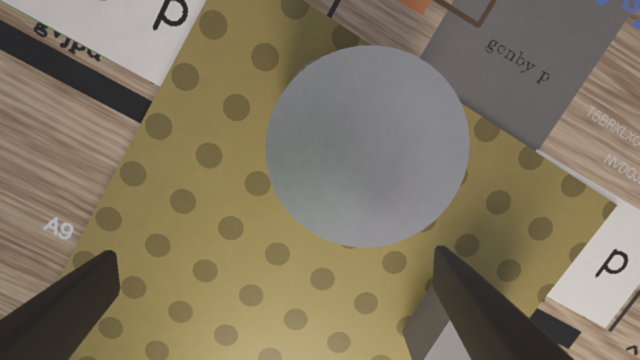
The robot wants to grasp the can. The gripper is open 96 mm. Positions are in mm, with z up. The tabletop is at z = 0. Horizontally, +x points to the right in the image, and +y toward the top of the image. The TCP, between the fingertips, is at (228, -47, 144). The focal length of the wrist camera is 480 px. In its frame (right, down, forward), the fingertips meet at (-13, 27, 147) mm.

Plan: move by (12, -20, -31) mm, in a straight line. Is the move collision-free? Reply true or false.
true

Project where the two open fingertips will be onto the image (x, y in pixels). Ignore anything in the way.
(187, 283) and (441, 279)

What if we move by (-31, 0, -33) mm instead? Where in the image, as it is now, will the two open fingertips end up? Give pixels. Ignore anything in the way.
(67, 234) and (328, 230)

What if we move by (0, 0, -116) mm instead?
(200, 179) and (379, 177)

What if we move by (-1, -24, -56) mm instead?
(171, 267) and (394, 264)

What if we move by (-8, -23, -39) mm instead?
(142, 283) and (385, 279)
